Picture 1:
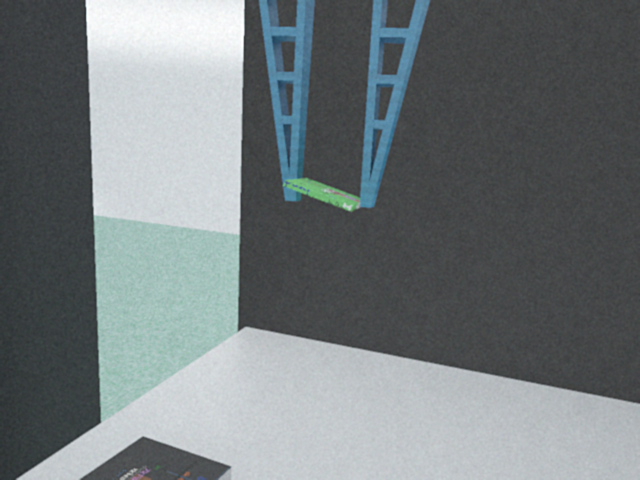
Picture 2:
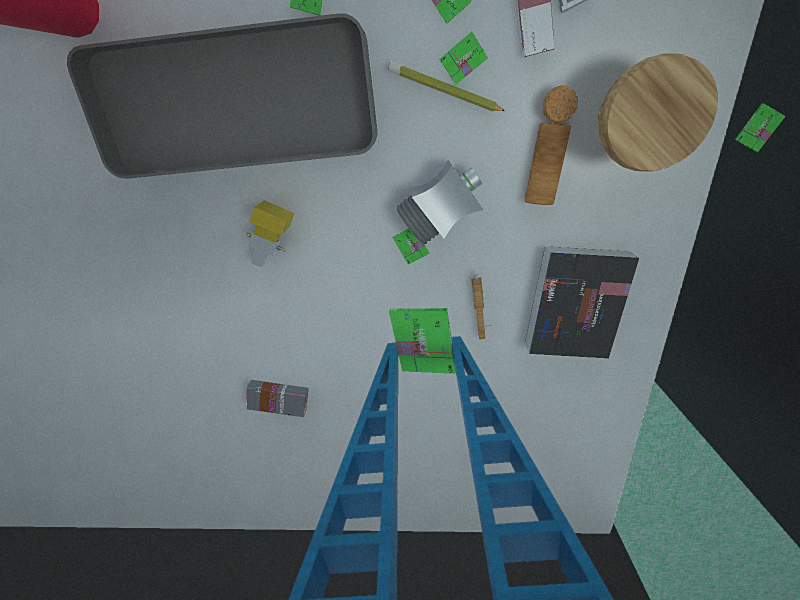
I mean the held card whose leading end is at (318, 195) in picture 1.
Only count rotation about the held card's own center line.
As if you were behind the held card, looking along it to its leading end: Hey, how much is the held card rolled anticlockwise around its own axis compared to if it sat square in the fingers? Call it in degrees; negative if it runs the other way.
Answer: 16
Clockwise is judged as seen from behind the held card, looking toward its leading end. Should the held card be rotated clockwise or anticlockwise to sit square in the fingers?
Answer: clockwise
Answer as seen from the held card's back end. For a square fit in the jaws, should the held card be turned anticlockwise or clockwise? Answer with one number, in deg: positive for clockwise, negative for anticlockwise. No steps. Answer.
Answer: 16
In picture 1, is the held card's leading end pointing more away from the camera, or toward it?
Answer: toward
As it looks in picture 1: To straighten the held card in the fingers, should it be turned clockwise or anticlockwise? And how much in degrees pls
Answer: anticlockwise, 16°
